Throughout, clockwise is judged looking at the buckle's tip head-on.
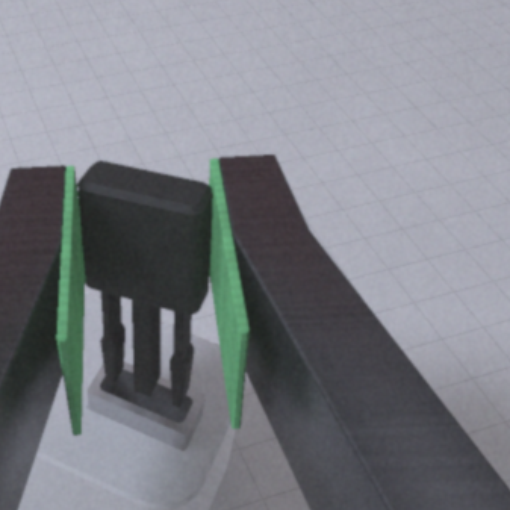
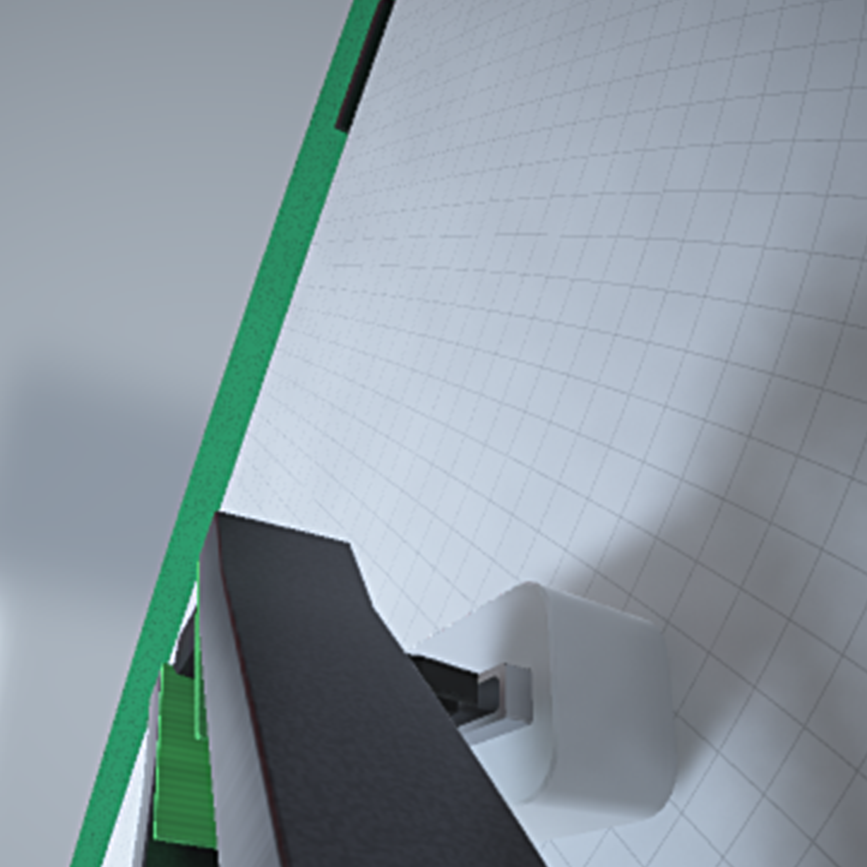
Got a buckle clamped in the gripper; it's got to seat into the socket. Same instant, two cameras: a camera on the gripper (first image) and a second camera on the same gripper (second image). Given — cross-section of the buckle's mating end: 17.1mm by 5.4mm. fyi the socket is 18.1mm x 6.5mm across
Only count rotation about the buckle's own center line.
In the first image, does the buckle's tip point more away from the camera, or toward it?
away

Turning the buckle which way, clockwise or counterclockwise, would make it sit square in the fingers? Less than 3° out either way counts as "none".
clockwise

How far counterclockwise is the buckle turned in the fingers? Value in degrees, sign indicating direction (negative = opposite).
24
